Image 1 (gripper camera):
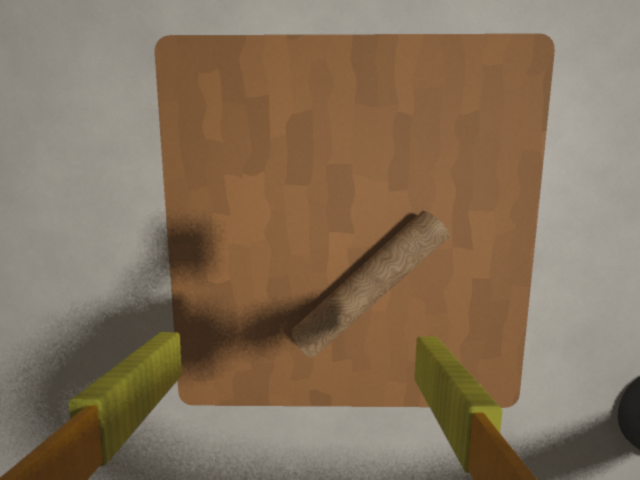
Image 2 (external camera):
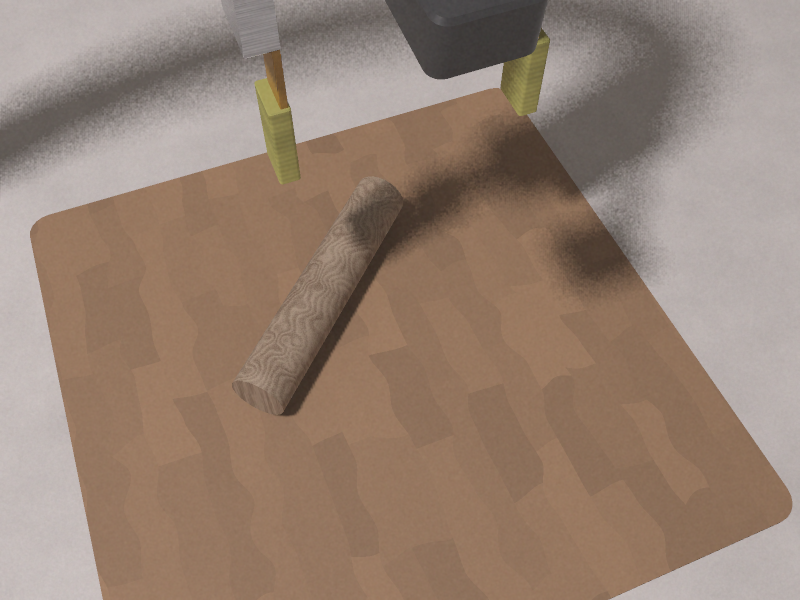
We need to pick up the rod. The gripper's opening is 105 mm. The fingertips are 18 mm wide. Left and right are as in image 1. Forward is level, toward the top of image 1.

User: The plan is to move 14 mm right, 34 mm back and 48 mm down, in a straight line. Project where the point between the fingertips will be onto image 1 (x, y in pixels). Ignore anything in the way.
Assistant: (327, 362)

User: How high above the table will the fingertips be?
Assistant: 58 mm

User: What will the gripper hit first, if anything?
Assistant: Nothing

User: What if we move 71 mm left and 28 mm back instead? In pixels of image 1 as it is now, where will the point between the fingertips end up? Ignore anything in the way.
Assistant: (145, 413)

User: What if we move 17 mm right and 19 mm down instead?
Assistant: (333, 336)

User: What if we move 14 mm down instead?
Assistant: (300, 340)

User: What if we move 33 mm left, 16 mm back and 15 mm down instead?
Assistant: (237, 368)
